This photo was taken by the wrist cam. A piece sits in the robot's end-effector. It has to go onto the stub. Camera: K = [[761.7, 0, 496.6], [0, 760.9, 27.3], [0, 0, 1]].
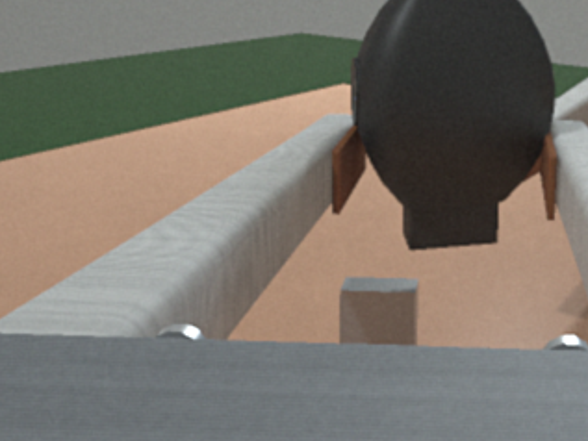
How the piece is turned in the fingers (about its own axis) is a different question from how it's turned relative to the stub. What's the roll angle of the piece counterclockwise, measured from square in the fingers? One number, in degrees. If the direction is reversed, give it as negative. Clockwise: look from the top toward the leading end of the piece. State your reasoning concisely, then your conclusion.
Across its leading end, its midline runs from [405, 242] to [492, 235]
Square in the fingers, that would run from [405, 237] to [494, 239]
So it's rolled about 16° counterclockwise
=> +16
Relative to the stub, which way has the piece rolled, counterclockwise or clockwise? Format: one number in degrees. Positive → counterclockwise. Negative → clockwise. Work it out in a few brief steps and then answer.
Across its leading end, its midline runs from [405, 242] to [492, 235]
Matched to the stub, that would run from [405, 237] to [494, 239]
So it's rolled about 16° counterclockwise
=> +16
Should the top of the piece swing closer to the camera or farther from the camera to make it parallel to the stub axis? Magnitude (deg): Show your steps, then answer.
If it were straight, the piece would be seen about 68° from end-on
It's seen about 68° from end-on
Its top leans 68 - 68 = 0°
=> 0 deg
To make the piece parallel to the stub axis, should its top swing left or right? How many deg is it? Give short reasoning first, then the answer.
Leading end at [449, 238]
50 mm back along its center line: [454, 22]
If it were straight, that would be at [454, 22]
The difference has a component of 0.0 px left
At about 4.52 px/mm, that's 0.0 / 4.52 = 0.0 mm
Its top leans asin(0.0 / 50) = 0° that way
=> 0 deg
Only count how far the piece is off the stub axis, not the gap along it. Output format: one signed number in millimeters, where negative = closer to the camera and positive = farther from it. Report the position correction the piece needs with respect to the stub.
-5.3
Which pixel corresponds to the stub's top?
[379, 284]
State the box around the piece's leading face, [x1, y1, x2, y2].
[401, 226, 498, 251]
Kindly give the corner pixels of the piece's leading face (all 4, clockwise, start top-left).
[401, 233], [486, 226], [498, 244], [409, 251]
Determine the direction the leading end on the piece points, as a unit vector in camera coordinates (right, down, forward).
[-0.03, 0.99, 0.12]
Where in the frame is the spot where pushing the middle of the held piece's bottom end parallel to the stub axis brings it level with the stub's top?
[449, 272]
